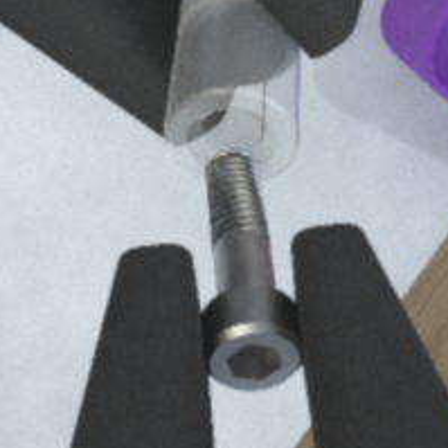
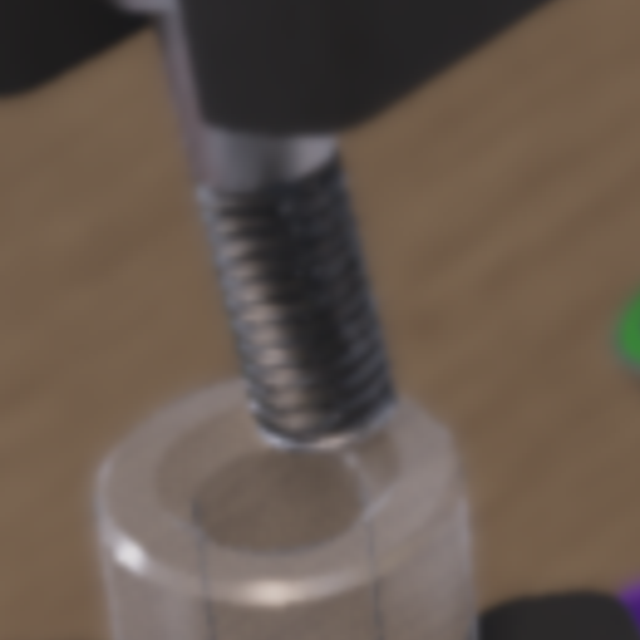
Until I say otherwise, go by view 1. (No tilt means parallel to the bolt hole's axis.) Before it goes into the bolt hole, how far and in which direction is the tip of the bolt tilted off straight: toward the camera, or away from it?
2° away from the camera
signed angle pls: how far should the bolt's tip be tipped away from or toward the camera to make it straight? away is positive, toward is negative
-2°
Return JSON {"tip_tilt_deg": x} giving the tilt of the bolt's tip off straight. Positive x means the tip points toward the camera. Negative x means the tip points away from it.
{"tip_tilt_deg": -2}
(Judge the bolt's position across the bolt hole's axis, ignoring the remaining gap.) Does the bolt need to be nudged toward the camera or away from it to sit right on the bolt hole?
Toward it
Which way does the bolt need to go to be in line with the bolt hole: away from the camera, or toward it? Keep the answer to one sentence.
It needs to go toward the camera.
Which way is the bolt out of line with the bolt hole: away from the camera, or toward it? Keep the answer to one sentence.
It is out of line away from the camera.
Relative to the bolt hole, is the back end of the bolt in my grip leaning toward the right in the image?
Yes
